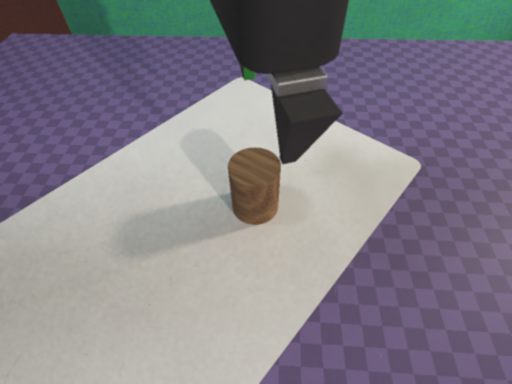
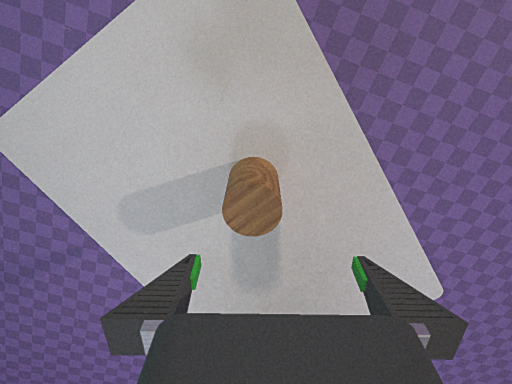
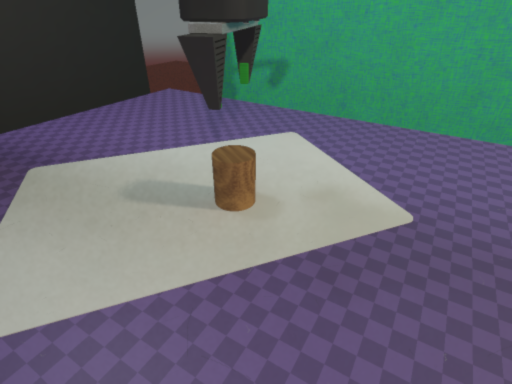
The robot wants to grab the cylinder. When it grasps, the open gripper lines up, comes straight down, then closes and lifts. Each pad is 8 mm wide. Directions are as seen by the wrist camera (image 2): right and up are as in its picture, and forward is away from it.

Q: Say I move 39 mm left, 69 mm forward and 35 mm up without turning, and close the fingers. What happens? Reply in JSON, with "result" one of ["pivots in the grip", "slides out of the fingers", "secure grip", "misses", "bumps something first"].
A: {"result": "bumps something first"}

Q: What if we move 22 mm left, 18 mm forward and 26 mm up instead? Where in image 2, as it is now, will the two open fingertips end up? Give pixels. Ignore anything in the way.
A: (168, 208) and (303, 209)

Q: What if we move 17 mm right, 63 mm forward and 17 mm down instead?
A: (239, 265) and (348, 266)

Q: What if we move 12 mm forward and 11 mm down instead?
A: (204, 275) and (345, 276)

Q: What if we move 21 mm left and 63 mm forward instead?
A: (188, 241) and (296, 242)

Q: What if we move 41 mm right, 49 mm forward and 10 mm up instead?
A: (273, 229) and (389, 231)

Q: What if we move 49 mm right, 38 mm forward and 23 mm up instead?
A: (287, 212) and (409, 213)

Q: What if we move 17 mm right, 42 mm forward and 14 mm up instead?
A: (238, 225) and (358, 226)

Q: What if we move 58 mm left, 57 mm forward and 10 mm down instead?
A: (133, 256) and (245, 257)
